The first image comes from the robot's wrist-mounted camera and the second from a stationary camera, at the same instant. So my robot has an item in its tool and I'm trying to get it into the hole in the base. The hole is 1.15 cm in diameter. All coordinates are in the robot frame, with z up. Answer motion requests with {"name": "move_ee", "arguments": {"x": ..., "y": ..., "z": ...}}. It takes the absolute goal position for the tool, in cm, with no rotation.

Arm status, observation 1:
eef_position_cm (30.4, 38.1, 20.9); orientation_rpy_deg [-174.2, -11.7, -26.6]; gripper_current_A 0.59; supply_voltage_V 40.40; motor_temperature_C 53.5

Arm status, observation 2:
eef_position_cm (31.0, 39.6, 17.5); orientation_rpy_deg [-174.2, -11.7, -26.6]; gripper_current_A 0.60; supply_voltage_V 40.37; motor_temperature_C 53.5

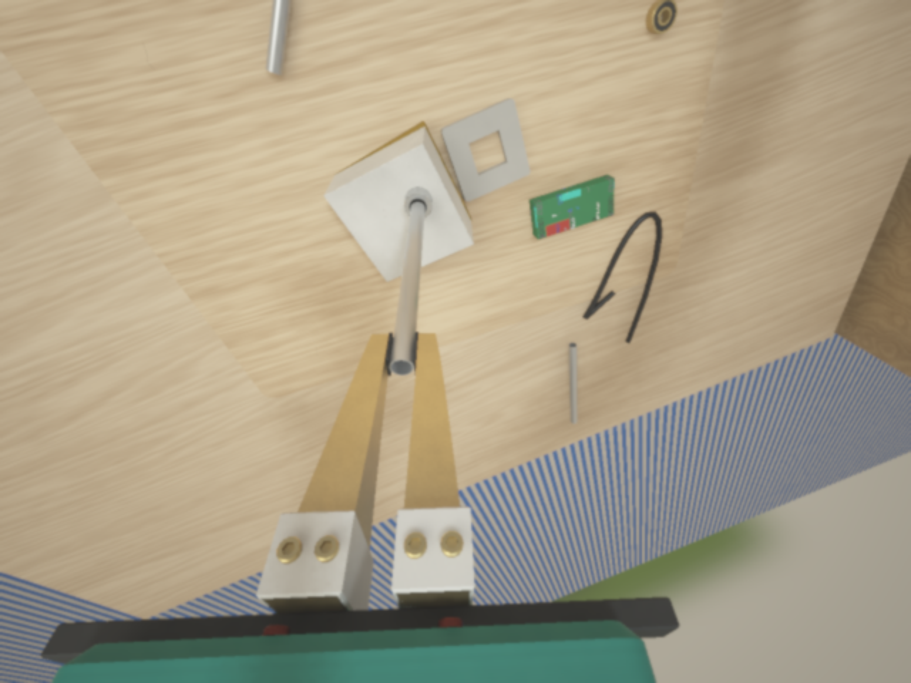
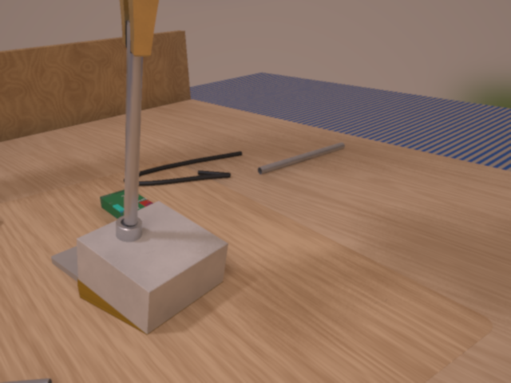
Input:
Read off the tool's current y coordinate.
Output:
39.6 cm
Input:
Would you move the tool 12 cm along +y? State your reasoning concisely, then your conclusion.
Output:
Now at (31.0, 39.6, 17.5)
Move by (0.0, 12.0, 0.0)
x: 31.0 + 0.0 = 31.0
y: 39.6 + 12.0 = 51.6
z: 17.5 + 0.0 = 17.5
So: {"name": "move_ee", "arguments": {"x": 31.0, "y": 51.6, "z": 17.5}}
